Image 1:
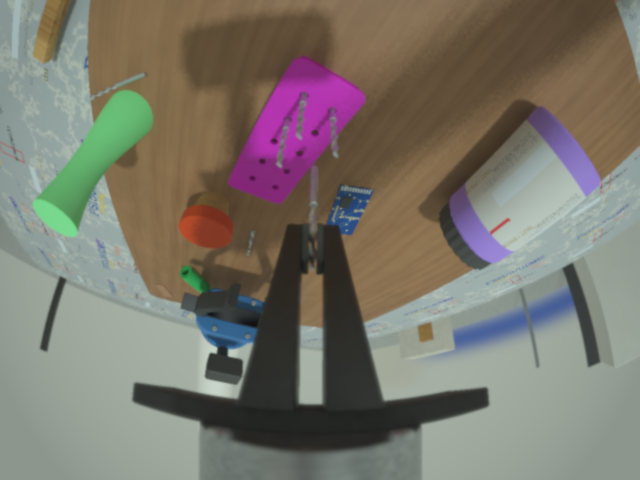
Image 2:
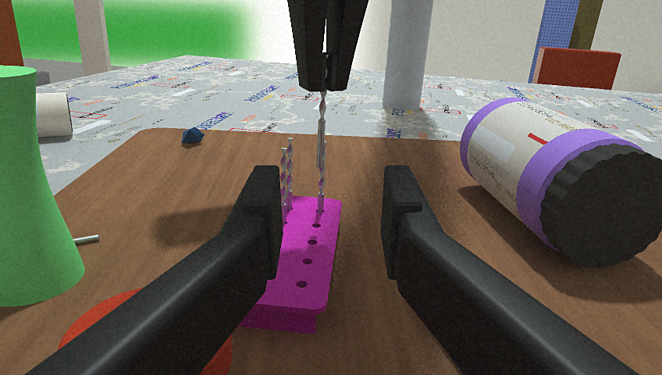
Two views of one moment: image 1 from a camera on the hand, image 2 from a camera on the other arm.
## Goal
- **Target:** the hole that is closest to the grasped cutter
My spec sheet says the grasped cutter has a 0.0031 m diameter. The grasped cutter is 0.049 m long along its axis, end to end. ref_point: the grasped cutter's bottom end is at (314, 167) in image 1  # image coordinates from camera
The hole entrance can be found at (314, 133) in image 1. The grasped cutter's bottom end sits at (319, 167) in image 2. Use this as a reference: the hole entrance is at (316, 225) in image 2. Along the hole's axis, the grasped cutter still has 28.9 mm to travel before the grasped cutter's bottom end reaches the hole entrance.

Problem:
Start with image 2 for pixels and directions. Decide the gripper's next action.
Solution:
It's lined up and straight, so slide it straight in.
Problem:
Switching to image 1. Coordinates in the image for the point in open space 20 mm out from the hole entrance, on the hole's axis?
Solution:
(314, 156)
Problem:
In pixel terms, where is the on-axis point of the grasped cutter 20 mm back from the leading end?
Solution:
(313, 201)
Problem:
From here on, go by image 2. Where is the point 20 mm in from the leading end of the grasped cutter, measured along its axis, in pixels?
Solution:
(321, 123)
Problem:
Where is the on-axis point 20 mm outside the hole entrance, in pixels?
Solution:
(318, 186)
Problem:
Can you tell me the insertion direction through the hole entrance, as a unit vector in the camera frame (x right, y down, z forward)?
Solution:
[-0.06, 0.92, 0.38]
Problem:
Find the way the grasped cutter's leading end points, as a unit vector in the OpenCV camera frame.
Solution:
[-0.06, 0.92, 0.38]
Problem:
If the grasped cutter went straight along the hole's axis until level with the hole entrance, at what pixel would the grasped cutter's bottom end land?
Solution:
(316, 225)
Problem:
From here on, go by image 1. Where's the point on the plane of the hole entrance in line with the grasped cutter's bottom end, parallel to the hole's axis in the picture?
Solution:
(315, 132)
